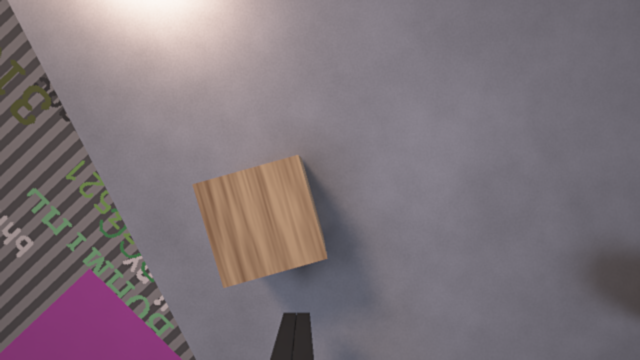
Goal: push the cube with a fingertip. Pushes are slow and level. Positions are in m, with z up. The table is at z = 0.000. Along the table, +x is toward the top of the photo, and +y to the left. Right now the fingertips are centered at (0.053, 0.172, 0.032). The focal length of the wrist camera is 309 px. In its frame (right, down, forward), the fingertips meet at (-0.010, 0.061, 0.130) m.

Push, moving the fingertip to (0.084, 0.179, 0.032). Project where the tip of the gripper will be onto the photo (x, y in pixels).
(279, 252)

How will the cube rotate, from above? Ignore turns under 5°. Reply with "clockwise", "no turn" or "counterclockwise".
no turn
